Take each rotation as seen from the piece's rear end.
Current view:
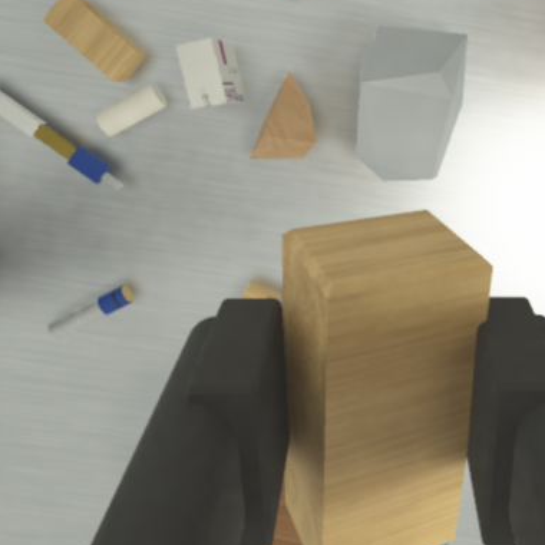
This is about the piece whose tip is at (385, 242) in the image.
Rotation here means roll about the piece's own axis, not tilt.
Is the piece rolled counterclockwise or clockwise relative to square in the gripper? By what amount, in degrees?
clockwise, 24.3°
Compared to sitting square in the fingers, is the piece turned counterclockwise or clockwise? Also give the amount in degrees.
clockwise, 24.3°
